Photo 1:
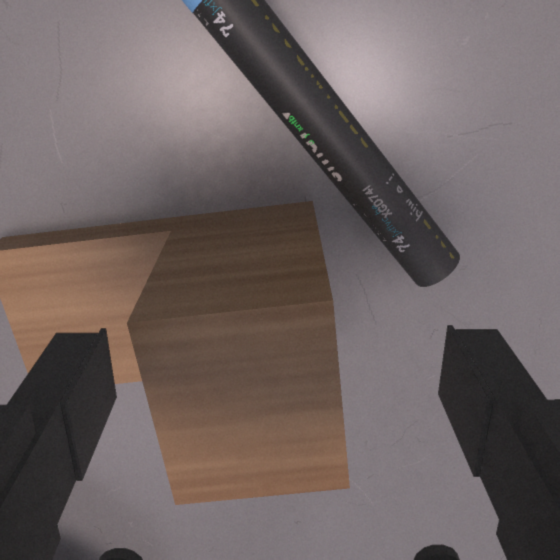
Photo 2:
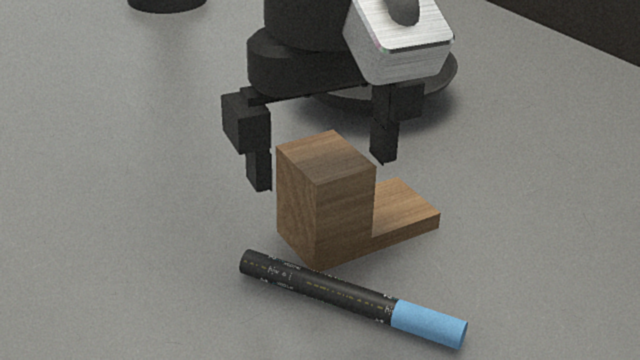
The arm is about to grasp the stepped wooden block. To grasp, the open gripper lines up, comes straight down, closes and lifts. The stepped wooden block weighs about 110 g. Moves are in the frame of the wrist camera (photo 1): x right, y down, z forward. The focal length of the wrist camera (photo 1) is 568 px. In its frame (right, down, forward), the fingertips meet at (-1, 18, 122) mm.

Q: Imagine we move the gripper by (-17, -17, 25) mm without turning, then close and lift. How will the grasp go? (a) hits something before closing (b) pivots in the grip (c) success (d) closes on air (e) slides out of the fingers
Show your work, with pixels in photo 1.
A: Open fingertips: (75, 282) and (349, 280)
Their height above the table: 35 mm
Way in: clear.
The fingers overlap it by 33 mm from their tips.
Width at the pads: 43 mm
Once gripped, the pads press on it head-on.
Weight: about 110 g
Center of mass: (218, 328), 21 mm horizontally from the middle of where it's gripped
The pads can hold that.
Answer: c

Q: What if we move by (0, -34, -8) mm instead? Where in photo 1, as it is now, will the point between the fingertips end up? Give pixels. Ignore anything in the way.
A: (277, 197)

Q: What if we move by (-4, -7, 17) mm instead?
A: (259, 323)

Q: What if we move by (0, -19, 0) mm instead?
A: (277, 271)

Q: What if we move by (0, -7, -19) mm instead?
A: (276, 338)

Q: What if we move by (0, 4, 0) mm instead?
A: (277, 379)
